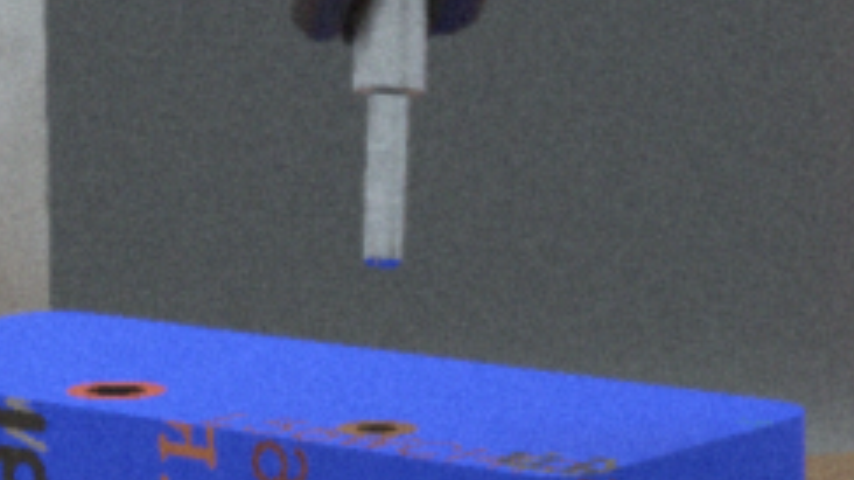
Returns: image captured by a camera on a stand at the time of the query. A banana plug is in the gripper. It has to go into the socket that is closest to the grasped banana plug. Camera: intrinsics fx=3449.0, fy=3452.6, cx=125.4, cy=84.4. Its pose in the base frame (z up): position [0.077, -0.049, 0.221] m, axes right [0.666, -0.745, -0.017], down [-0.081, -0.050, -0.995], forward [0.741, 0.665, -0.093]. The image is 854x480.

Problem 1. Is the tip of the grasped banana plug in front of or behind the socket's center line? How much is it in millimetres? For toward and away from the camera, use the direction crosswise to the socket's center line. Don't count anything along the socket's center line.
In front, 0.8 mm
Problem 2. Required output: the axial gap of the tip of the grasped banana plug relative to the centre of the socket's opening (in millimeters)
17.0 mm
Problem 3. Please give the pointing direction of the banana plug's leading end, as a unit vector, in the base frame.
[-0.22, -0.11, -0.97]
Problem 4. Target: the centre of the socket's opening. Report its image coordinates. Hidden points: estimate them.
[377, 428]
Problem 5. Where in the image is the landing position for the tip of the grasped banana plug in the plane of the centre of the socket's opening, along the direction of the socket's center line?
[384, 430]
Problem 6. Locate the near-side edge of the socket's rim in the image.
[377, 432]
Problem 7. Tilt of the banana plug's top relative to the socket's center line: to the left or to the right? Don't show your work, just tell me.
Right
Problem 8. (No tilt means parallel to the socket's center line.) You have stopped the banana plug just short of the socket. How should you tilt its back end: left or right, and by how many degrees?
Left, 3°
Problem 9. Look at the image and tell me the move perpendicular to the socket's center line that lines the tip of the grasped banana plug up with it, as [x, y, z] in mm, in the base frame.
[0.2, 1.0, 0.0]
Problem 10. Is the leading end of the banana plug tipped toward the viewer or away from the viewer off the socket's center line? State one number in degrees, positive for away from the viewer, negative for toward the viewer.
-14
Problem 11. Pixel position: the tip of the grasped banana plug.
[382, 266]
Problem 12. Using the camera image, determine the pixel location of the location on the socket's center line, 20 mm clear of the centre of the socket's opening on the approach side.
[375, 235]
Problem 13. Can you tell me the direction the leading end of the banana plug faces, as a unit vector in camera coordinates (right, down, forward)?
[-0.05, 0.99, -0.14]
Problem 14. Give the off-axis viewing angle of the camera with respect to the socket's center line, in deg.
79°
